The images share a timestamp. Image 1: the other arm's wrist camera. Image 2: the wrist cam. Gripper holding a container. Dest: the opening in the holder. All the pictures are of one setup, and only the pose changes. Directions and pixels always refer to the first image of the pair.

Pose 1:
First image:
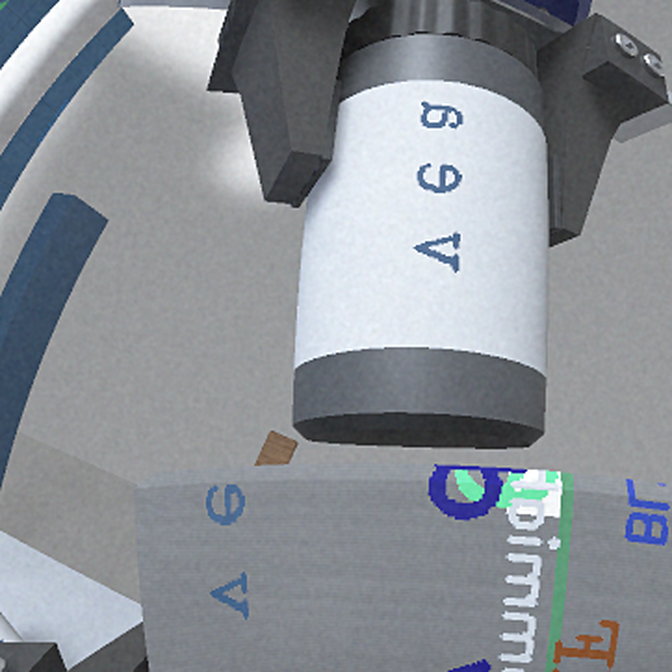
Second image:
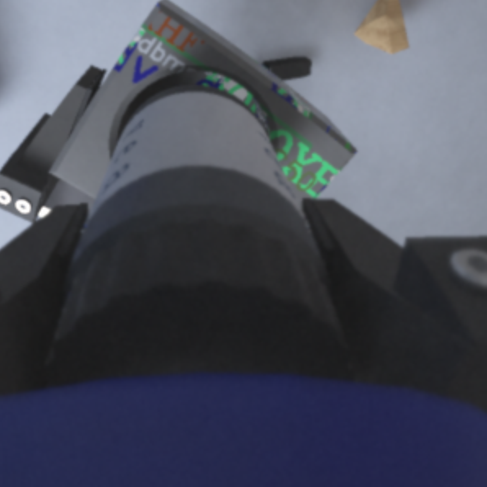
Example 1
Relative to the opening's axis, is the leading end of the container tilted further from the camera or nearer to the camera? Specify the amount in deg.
0°
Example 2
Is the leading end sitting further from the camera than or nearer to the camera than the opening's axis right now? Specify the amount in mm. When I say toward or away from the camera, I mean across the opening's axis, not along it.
0.0 mm
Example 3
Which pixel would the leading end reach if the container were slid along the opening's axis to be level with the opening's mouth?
(416,469)
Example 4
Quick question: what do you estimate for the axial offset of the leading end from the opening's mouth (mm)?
4.8 mm

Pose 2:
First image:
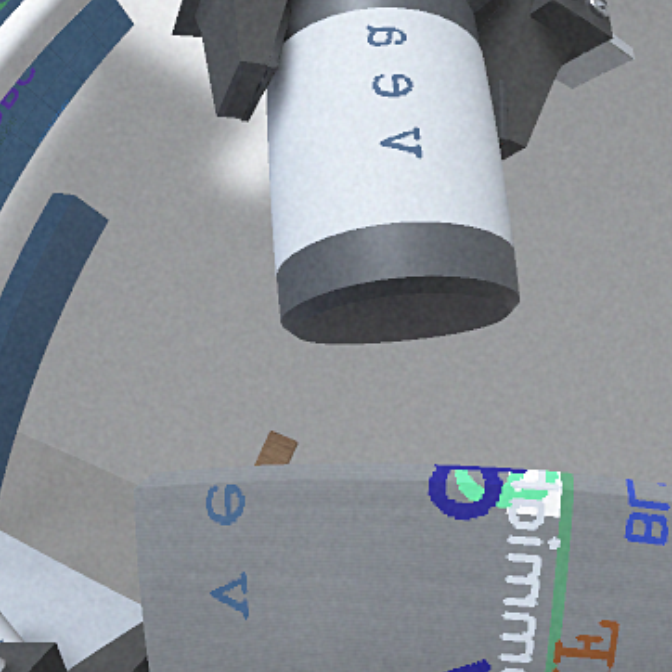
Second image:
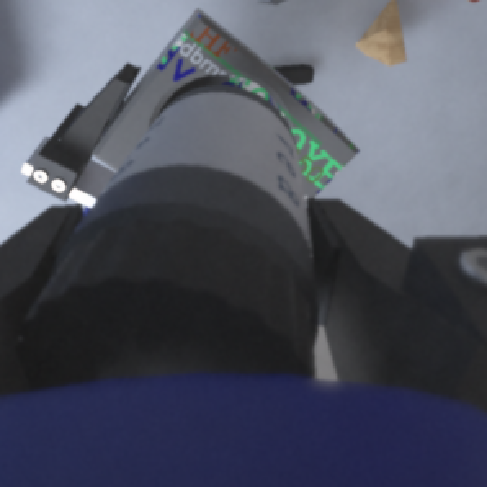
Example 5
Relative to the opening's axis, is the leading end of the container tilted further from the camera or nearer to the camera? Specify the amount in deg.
further, 4°
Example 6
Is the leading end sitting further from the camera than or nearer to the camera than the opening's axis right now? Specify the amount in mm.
further, 3.7 mm
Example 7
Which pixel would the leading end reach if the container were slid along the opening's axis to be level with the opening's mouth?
(396,469)
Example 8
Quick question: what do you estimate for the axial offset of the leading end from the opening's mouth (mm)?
25.9 mm

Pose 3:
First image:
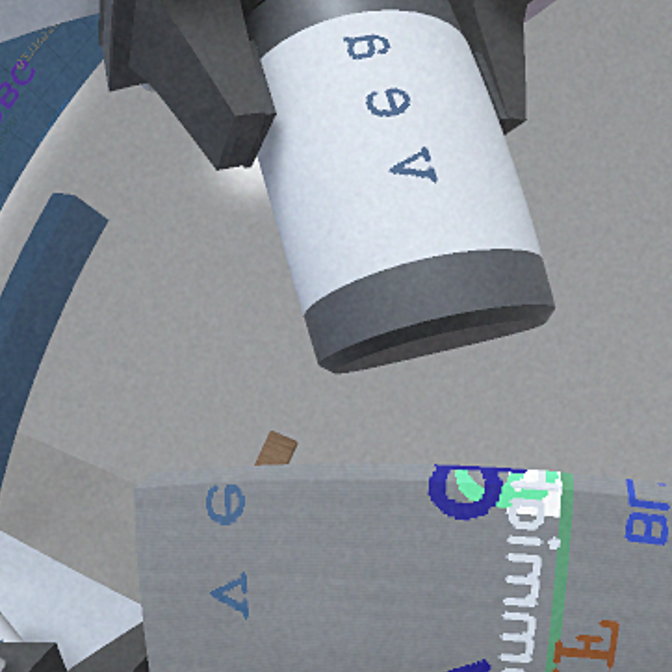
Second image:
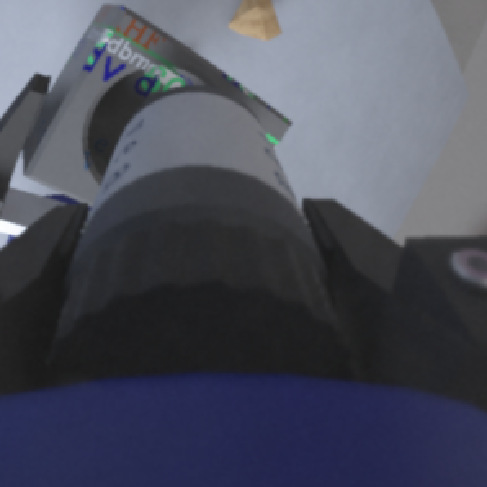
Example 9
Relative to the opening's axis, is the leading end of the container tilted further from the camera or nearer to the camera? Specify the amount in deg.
further, 10°
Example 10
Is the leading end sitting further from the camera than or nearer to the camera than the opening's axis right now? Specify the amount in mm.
further, 2.5 mm
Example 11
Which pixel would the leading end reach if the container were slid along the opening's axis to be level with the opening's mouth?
(434,470)
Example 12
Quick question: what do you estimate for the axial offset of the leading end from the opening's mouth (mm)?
21.6 mm

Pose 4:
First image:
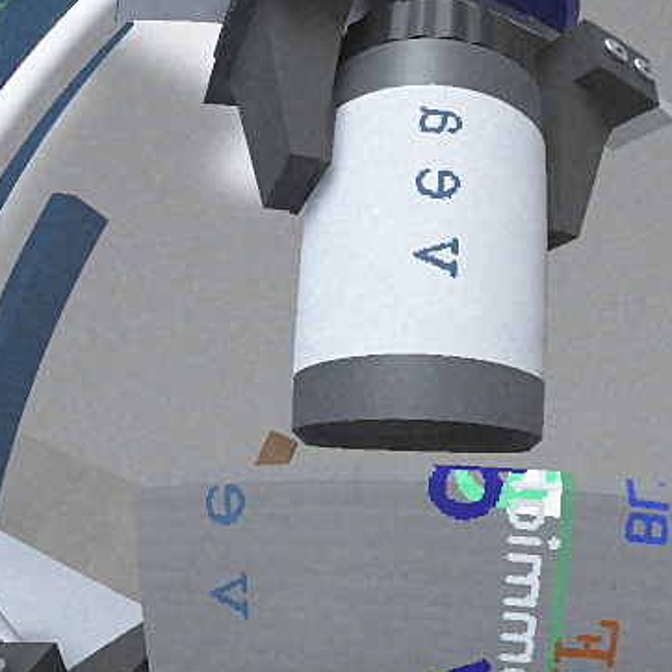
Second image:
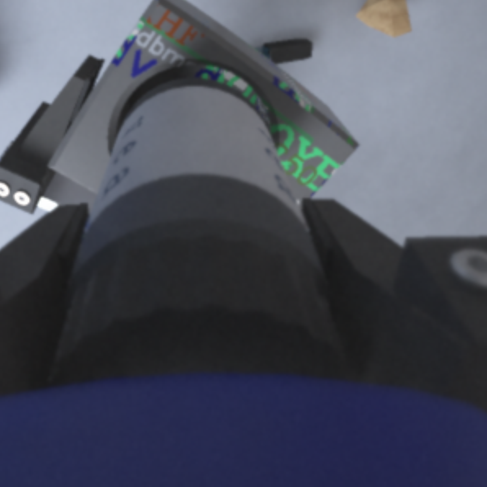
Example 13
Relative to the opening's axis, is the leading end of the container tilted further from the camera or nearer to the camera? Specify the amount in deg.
0°
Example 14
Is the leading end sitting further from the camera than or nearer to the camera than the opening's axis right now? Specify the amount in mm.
further, 0.3 mm
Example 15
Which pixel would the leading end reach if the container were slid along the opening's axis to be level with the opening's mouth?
(416,469)
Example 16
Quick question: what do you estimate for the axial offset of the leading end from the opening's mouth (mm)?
4.0 mm

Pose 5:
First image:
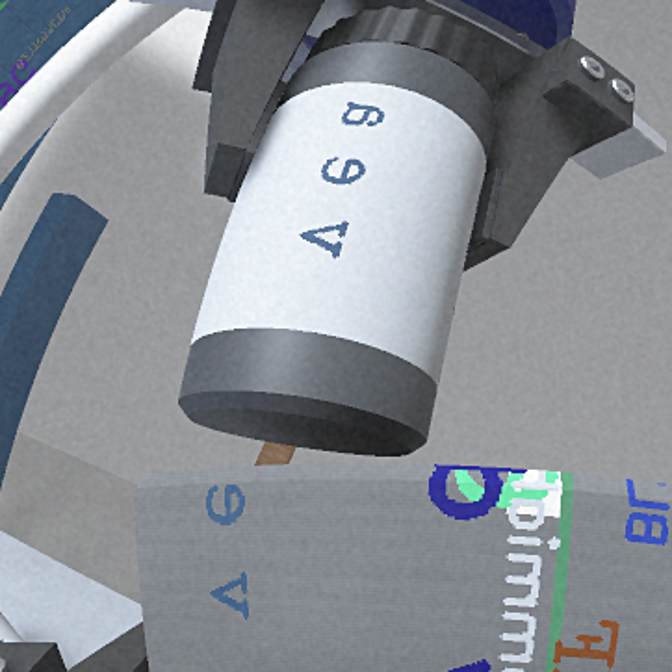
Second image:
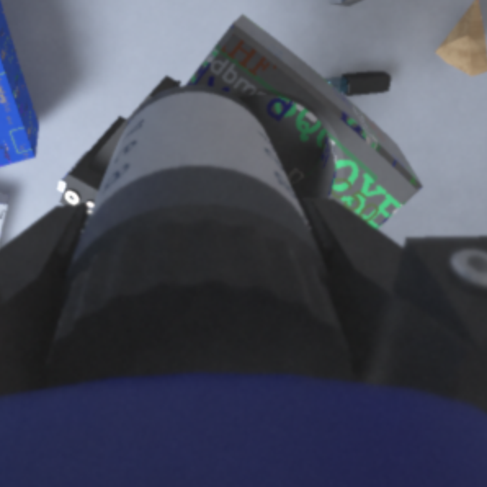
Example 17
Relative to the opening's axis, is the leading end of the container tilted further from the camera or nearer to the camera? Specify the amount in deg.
nearer, 4°
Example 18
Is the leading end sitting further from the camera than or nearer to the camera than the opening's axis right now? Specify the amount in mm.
nearer, 0.6 mm
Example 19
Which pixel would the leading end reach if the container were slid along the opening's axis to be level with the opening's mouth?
(299,468)
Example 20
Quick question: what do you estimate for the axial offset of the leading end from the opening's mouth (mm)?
5.5 mm

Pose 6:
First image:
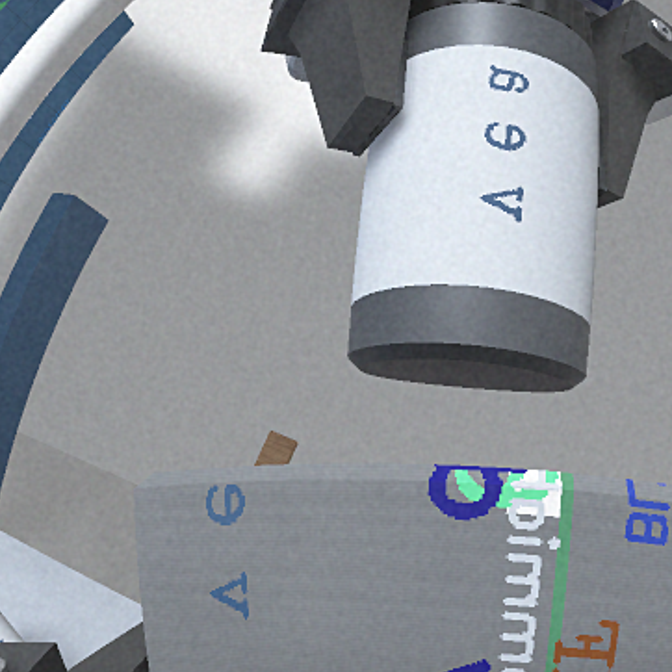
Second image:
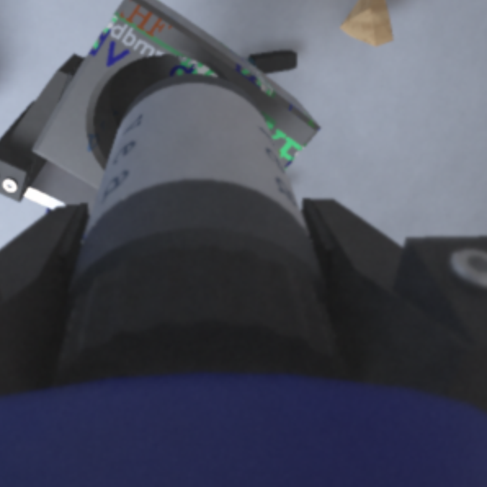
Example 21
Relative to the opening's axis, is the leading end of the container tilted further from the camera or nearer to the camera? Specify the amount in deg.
further, 4°
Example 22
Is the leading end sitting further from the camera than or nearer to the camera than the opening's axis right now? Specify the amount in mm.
further, 4.7 mm
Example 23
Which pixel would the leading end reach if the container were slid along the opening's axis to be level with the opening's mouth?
(462,471)
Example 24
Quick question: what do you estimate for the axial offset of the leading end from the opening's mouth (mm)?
16.6 mm
